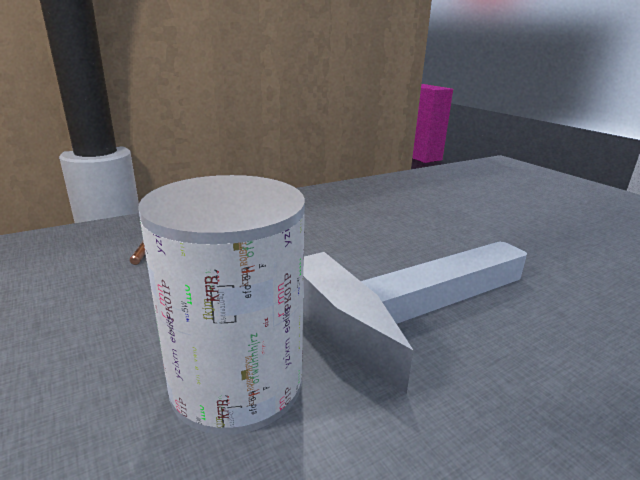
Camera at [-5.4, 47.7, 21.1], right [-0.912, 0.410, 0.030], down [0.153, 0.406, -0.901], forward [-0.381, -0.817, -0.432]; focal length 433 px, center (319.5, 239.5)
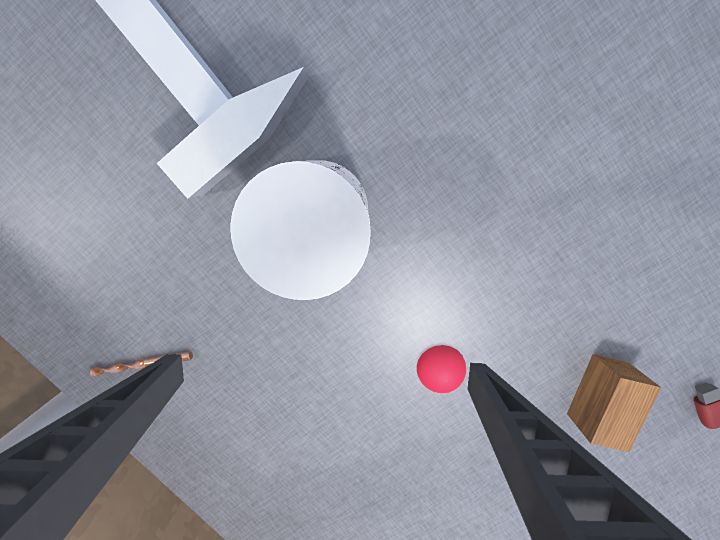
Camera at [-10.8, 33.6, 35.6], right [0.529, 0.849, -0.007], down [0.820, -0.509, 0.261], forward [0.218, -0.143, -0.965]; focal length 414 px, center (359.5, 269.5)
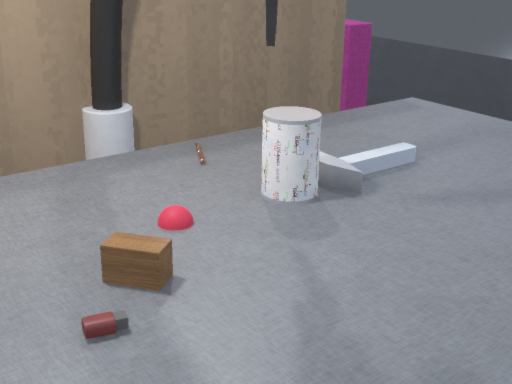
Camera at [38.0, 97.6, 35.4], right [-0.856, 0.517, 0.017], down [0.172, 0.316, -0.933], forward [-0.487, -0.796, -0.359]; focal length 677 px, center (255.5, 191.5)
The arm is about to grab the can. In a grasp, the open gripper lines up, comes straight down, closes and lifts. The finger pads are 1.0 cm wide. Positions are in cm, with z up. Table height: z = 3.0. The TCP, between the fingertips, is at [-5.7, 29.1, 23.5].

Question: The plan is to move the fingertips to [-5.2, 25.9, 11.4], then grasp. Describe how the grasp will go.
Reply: The fingers miss it, and close on air.
